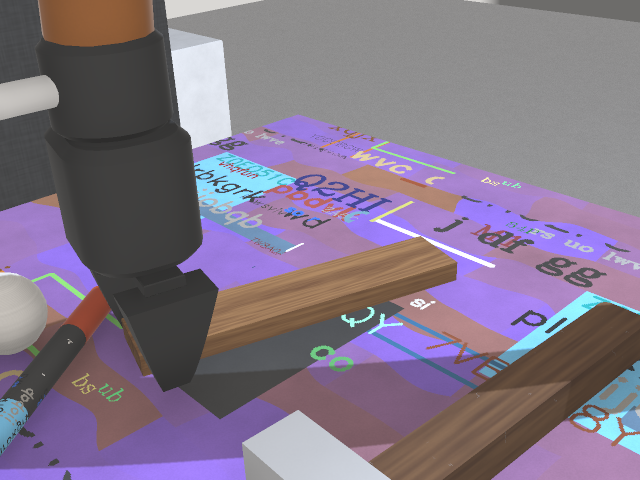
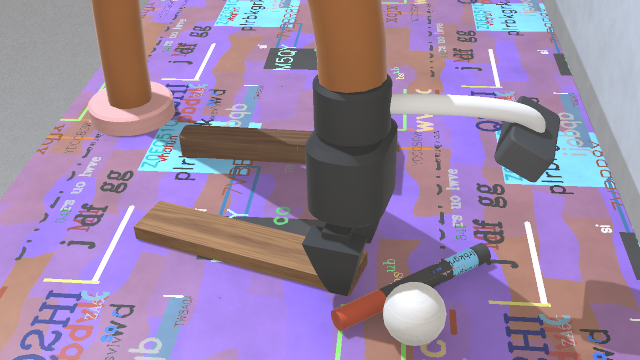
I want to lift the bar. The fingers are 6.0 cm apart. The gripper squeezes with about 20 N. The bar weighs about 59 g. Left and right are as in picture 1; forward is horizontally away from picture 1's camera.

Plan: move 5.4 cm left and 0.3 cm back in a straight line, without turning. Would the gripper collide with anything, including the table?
Yes
